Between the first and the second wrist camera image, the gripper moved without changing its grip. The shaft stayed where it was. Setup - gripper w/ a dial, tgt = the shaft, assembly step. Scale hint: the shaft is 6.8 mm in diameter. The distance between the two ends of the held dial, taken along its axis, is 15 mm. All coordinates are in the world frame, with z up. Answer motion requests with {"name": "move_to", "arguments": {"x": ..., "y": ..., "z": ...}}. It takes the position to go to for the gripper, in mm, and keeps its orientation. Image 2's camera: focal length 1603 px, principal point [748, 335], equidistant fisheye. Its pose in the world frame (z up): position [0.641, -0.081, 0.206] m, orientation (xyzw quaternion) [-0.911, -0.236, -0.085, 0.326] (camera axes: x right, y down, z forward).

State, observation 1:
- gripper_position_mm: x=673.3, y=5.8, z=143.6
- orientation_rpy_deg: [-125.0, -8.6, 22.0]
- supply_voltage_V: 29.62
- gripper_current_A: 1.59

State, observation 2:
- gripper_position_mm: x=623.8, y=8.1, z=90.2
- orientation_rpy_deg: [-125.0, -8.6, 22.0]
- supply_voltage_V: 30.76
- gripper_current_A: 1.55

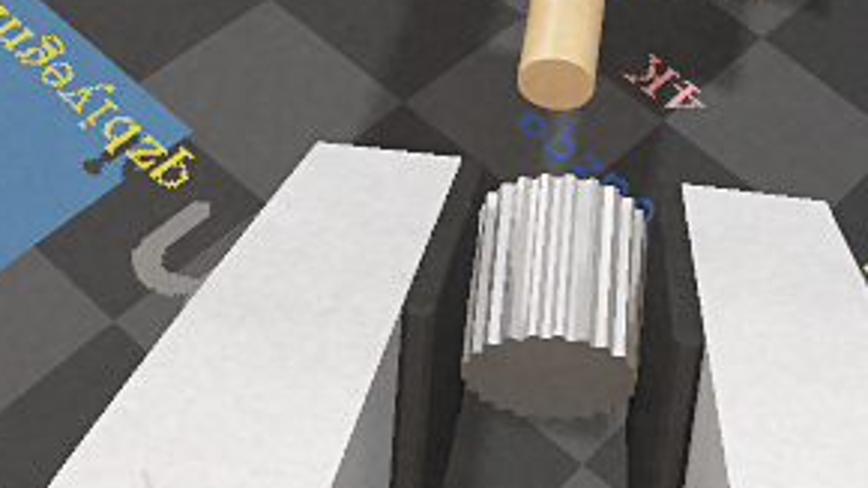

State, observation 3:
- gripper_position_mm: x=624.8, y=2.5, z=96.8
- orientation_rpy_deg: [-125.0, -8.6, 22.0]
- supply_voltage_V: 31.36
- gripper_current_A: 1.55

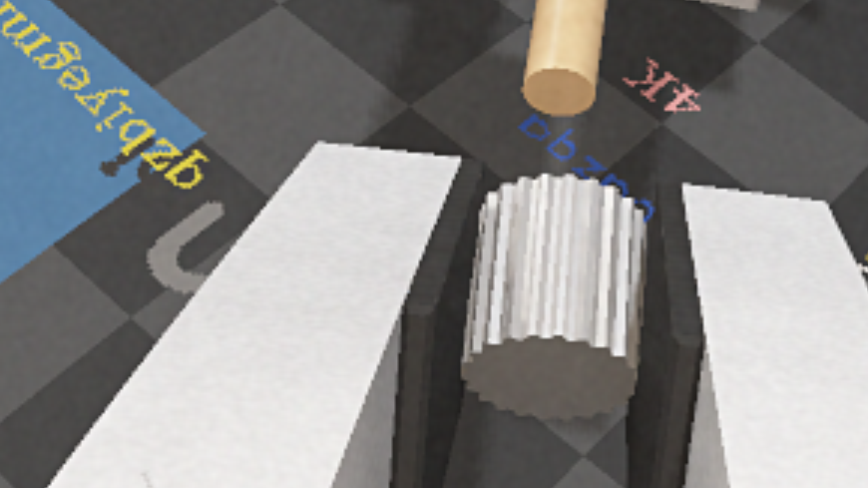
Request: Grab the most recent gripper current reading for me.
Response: 1.55 A
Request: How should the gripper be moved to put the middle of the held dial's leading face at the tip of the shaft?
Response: {"name": "move_to", "arguments": {"x": 617.6, "y": 15.3, "z": 97.7}}
